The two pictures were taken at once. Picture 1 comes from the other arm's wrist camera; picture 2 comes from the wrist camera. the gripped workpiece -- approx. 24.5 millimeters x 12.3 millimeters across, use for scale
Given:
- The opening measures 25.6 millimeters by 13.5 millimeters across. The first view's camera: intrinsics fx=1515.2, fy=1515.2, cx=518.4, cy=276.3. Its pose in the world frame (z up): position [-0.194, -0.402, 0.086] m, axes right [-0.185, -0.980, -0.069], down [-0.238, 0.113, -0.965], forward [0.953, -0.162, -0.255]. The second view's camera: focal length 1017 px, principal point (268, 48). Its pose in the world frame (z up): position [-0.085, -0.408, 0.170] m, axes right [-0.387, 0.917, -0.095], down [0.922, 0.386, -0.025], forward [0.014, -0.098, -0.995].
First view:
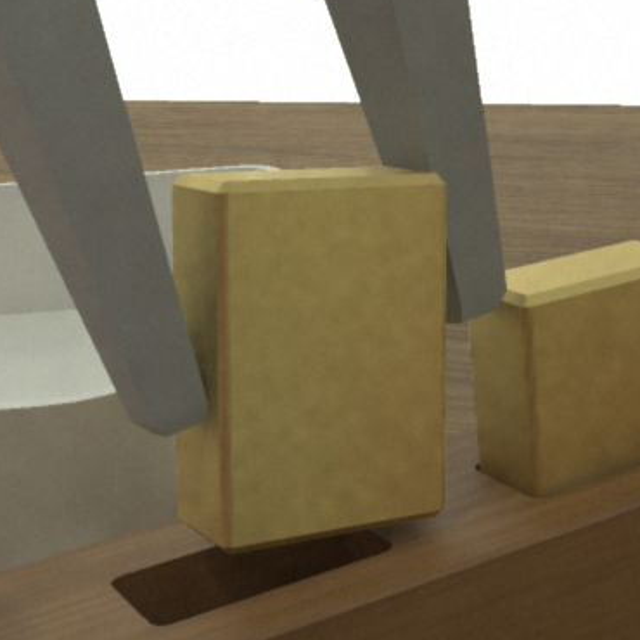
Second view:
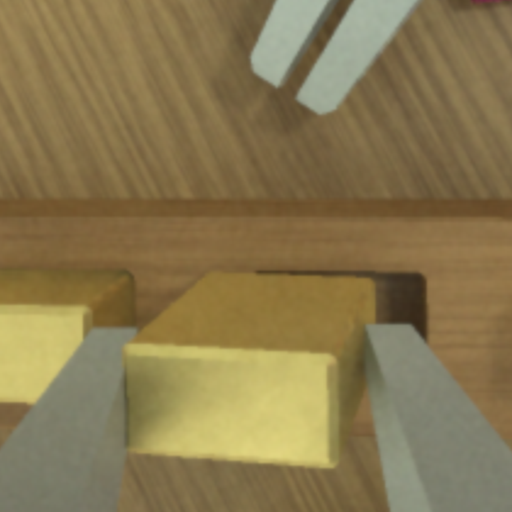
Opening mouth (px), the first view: (253, 563)
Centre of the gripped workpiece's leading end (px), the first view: (313, 521)
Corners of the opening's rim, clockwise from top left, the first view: (105, 580), (336, 507), (398, 547), (155, 629)
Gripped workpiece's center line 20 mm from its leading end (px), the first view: (312, 326)
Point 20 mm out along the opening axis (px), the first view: (229, 373)
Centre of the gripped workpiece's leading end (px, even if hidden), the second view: (290, 316)
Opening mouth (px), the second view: (337, 317)
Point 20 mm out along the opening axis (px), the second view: (333, 356)
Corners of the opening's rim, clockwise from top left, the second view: (249, 270), (426, 271), (428, 366), (250, 363)
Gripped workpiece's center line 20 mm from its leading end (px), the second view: (258, 362)
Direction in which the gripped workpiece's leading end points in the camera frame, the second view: [0.22, -0.03, 0.97]
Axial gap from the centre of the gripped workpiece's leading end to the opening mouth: 0.28 cm
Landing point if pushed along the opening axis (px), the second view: (292, 311)
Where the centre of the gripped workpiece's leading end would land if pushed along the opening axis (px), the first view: (316, 547)
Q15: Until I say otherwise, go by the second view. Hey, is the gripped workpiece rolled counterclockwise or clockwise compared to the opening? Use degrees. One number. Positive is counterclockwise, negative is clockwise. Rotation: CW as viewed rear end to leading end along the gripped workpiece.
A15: 0
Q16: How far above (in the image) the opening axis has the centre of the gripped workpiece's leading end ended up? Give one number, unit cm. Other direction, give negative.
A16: 0.07
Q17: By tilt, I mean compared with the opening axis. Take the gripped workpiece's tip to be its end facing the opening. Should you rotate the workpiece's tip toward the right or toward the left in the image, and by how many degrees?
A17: Toward the left, 7°
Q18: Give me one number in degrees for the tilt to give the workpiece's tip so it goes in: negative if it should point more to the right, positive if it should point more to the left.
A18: +7°
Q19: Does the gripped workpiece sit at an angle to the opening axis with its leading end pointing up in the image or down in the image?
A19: Up
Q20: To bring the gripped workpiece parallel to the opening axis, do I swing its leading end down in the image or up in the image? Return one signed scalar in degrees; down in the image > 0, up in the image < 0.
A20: 3
